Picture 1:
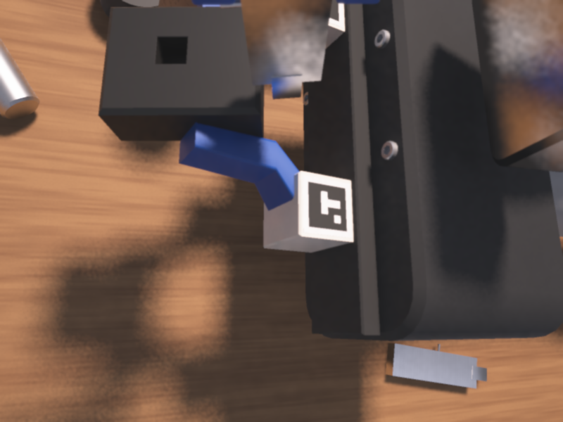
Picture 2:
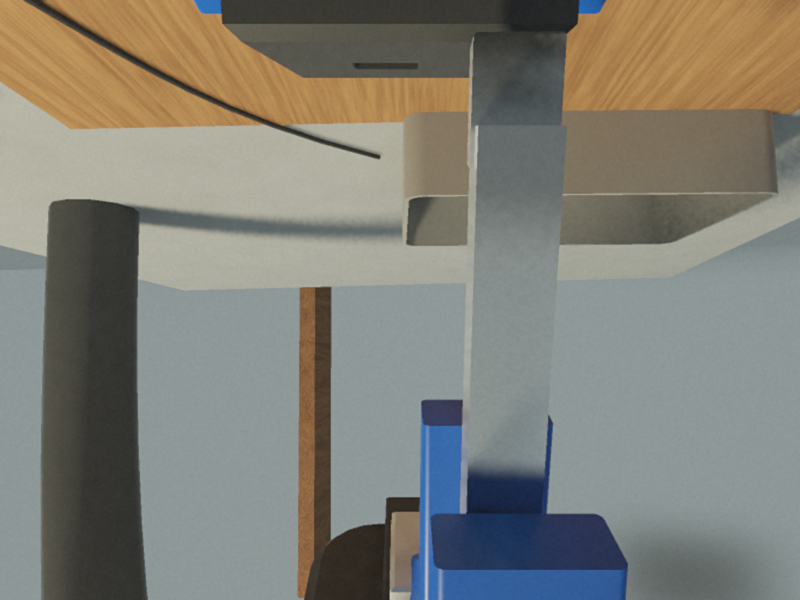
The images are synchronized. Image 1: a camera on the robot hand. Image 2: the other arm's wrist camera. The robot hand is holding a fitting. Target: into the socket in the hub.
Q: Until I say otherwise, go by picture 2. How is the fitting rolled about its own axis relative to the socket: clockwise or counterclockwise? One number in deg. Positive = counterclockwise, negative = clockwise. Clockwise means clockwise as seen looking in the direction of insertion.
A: +4
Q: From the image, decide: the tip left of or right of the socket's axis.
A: Right
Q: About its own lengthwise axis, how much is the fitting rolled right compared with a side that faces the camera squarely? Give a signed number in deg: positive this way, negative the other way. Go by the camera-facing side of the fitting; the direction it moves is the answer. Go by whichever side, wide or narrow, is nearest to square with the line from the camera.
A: +5
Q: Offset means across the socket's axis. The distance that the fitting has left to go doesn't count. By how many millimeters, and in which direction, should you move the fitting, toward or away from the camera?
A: 26.6 mm away from the camera
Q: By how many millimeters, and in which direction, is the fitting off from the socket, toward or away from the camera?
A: 26.6 mm toward the camera
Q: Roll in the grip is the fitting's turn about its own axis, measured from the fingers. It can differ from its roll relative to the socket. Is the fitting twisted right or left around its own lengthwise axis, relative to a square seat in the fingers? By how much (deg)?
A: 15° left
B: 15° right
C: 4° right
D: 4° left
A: D
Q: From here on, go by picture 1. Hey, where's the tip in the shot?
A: (285, 86)
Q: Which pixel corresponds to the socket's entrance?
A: (171, 50)
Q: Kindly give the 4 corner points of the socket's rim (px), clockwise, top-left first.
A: (157, 36), (187, 36), (185, 63), (154, 63)
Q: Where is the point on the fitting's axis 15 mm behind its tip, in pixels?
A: (285, 46)
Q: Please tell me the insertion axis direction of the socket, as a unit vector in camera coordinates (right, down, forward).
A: [0.01, 0.25, 0.97]
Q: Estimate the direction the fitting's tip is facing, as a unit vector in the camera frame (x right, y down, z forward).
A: [0.01, 0.25, 0.97]
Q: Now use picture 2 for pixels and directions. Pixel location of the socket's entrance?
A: (386, 66)
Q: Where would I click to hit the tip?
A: (515, 38)
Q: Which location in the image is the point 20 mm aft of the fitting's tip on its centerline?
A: (504, 297)
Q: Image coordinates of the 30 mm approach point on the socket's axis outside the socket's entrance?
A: (387, 314)
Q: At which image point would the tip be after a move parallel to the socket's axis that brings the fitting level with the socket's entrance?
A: (515, 28)
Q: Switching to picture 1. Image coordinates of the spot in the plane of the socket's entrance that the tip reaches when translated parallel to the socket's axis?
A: (285, 87)
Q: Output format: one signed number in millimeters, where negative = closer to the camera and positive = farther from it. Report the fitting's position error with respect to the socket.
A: -16.1
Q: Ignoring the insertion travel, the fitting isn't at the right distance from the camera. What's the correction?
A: Move it farther from the camera.
